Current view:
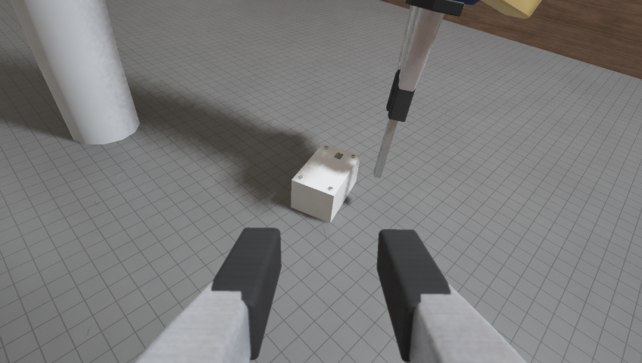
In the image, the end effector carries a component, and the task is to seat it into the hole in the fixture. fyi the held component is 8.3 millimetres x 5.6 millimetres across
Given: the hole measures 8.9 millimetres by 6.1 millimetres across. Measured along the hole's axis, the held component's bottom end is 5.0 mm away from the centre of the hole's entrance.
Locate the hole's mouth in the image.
(338, 155)

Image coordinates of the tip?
(376, 175)

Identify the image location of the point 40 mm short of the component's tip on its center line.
(390, 129)

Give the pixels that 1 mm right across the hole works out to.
1.1

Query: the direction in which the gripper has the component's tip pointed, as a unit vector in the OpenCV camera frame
[-0.17, 0.84, 0.51]

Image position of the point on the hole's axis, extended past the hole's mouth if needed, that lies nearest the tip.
(339, 150)

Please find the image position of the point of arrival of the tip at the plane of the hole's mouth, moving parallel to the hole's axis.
(375, 180)

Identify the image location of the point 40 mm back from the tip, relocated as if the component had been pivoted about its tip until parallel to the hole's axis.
(387, 133)

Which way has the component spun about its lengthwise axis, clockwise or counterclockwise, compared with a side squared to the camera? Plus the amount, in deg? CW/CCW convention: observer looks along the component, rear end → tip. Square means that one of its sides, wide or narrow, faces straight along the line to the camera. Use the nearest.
Unclear from this view: probably between 3° counterclockwise and 45° counterclockwise. A closer look or another angle would help.

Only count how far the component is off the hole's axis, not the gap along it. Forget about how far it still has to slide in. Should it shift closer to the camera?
No

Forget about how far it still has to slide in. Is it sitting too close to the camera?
Yes

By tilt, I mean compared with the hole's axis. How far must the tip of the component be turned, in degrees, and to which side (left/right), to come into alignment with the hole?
3 degrees, right

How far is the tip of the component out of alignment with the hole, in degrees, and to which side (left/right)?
3 degrees, left

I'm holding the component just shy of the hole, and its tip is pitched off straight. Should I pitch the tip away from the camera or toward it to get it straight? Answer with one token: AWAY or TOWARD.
AWAY

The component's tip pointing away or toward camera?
toward

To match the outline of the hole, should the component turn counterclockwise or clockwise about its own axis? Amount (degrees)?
Can't tell exactly from this view: somewhere between 50° clockwise and 8° clockwise. I'd look again from closer, or from another side.
